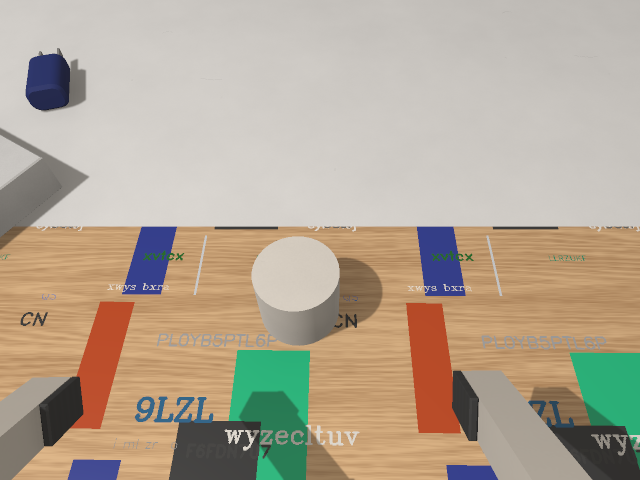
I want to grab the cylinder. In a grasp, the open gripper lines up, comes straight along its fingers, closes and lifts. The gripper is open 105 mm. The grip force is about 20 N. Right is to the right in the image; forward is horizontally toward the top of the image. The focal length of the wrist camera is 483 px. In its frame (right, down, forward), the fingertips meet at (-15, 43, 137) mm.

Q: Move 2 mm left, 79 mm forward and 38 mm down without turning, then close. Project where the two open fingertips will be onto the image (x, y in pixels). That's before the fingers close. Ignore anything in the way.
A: (165, 245) and (402, 240)

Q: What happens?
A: It slips out as the fingers close.

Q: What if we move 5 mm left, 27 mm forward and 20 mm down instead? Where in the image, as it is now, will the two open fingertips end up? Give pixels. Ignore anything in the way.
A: (114, 337) and (414, 332)

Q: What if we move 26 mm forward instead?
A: (105, 313) and (438, 307)

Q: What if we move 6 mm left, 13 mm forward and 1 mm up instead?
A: (74, 348) and (426, 342)

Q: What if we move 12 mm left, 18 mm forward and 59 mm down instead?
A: (126, 398) and (385, 394)

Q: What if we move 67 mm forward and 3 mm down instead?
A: (137, 216) and (421, 210)

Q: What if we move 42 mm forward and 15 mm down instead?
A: (133, 292) and (425, 286)
